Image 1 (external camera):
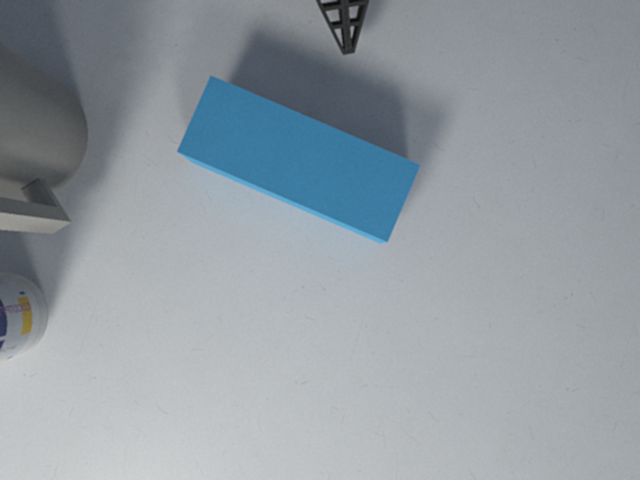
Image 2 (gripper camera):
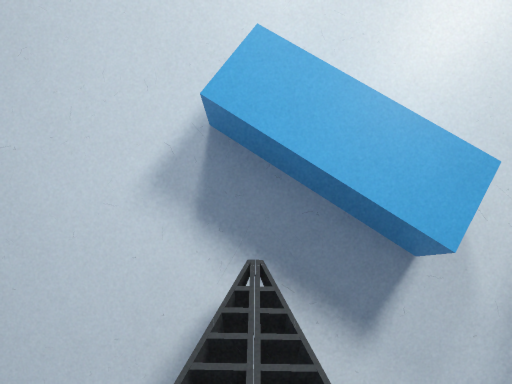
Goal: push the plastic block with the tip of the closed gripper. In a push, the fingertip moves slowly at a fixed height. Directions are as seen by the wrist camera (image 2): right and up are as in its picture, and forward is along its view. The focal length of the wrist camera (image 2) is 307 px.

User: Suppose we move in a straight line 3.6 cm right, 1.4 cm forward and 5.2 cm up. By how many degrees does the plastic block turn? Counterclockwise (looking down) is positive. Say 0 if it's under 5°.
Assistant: 0
